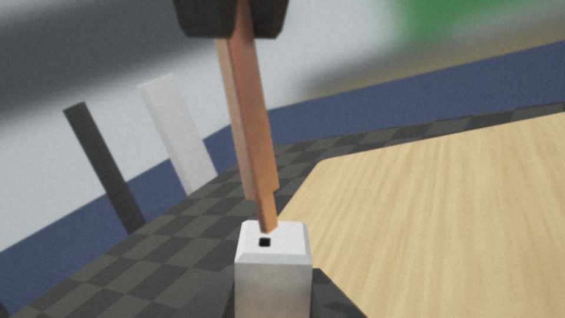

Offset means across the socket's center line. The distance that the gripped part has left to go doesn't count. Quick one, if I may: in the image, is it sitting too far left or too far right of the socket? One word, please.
right
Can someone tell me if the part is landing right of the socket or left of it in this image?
It's landing right of it.
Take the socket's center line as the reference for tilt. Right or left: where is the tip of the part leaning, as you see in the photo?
right
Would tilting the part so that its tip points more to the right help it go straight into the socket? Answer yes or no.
no
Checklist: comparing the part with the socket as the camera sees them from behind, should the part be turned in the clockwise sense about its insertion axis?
No
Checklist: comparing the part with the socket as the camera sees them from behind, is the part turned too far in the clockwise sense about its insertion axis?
Yes
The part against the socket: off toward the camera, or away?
toward the camera
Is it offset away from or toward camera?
Toward
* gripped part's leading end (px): (269, 229)
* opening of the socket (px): (264, 242)
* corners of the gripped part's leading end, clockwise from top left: (259, 233), (271, 224), (279, 226), (267, 235)
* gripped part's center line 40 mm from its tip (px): (235, 45)
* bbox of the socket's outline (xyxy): [258, 237, 270, 246]
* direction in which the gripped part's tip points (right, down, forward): [0.15, 0.94, 0.31]
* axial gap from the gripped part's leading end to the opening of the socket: 11.3 mm
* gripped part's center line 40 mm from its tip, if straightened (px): (274, 42)
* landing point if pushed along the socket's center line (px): (268, 273)
